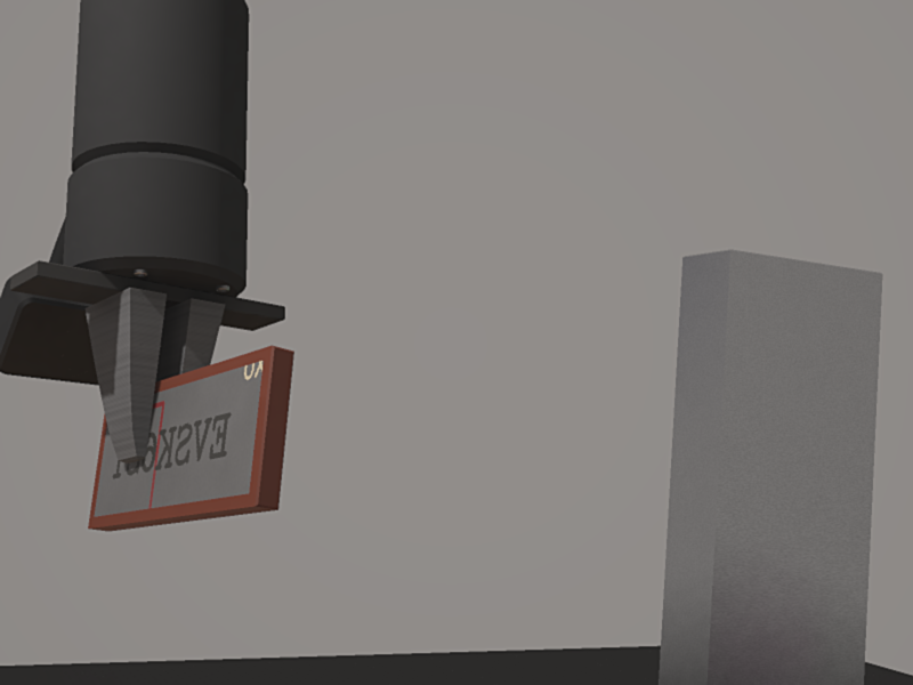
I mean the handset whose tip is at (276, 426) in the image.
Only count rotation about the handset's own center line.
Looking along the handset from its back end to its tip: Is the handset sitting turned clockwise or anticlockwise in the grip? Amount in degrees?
5 degrees anticlockwise
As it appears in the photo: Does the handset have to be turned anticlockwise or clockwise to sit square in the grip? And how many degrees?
5 degrees anticlockwise
